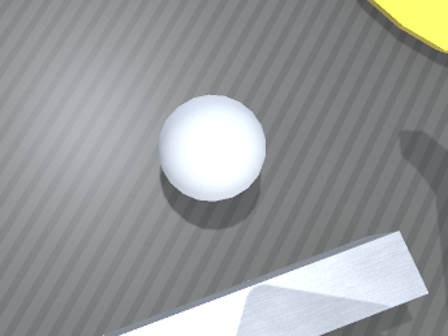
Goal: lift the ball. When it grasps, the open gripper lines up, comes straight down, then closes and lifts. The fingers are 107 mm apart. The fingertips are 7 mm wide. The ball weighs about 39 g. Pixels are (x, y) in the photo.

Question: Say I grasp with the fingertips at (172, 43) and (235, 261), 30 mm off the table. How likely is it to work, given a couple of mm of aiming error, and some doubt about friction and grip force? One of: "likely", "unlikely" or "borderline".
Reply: likely
